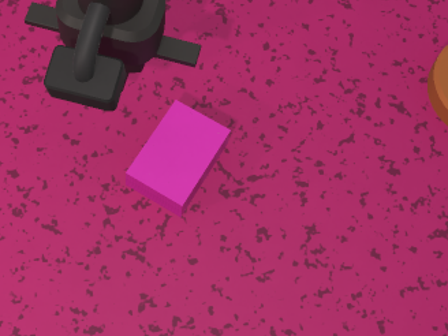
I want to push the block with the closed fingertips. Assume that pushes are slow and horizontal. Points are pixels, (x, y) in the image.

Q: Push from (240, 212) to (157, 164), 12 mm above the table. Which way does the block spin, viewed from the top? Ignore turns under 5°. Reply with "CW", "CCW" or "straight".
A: CW
